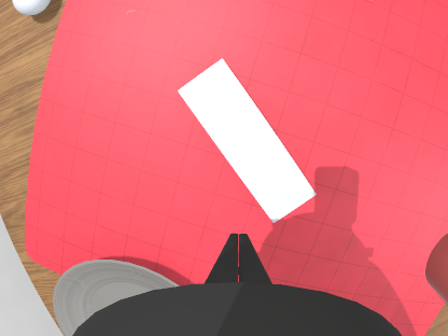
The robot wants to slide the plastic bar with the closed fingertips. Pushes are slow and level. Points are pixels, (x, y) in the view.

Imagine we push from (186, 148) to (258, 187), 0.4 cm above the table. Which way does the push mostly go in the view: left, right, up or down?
right

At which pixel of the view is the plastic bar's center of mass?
(248, 142)

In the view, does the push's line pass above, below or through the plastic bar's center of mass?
Below it

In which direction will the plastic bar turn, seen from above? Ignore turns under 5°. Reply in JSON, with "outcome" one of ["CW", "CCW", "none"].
{"outcome": "CCW"}
